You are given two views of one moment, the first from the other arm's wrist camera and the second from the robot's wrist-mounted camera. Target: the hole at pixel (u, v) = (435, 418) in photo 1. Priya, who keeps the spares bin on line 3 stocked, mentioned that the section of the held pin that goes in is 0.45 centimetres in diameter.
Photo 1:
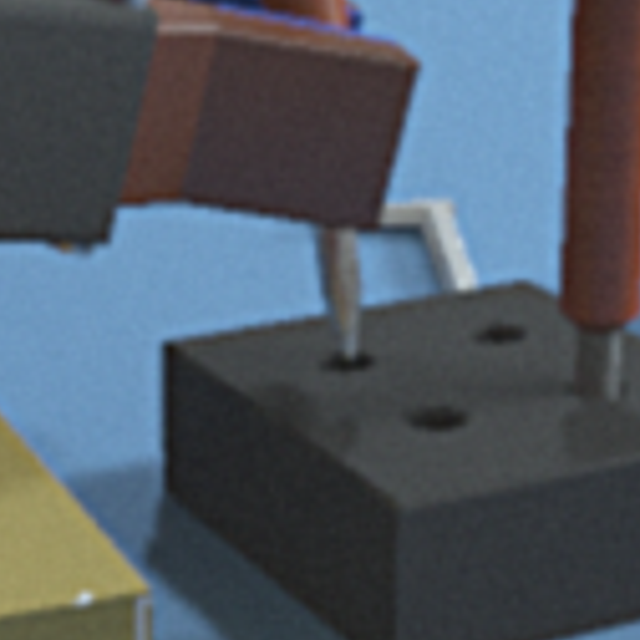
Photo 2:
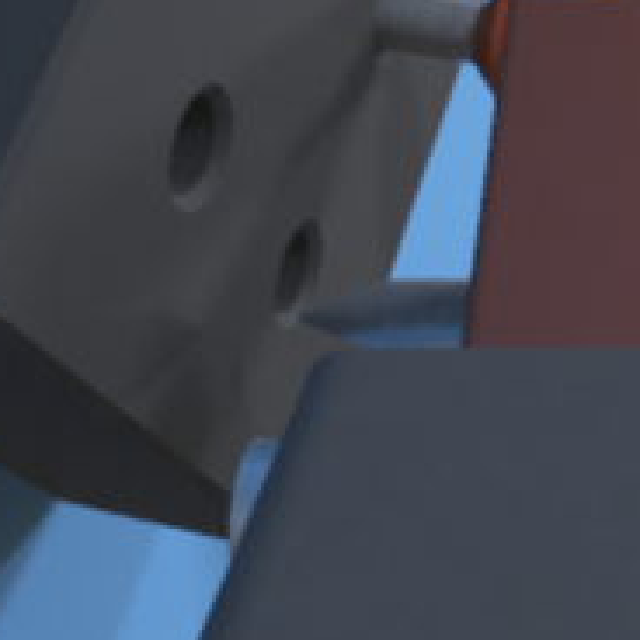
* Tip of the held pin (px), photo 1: (350, 357)
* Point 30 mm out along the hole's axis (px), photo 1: (443, 130)
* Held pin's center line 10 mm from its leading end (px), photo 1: (337, 261)
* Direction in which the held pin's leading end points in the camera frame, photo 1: [0.13, 0.99, 0.00]
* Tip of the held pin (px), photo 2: (303, 317)
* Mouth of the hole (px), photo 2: (299, 273)
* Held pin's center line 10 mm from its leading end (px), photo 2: (441, 318)
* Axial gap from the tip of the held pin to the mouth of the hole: 4.7 mm
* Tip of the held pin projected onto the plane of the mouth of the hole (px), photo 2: (229, 301)
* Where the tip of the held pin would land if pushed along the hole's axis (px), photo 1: (350, 399)
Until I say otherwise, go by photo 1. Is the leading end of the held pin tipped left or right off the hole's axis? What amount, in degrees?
9° right
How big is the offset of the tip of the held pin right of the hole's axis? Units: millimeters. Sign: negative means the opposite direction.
-8.8
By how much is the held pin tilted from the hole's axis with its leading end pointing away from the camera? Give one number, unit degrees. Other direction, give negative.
-21
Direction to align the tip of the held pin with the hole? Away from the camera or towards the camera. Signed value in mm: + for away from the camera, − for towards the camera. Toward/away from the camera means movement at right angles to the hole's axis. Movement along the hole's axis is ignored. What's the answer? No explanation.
-4.9
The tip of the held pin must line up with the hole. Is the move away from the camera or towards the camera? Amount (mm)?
4.9 mm towards
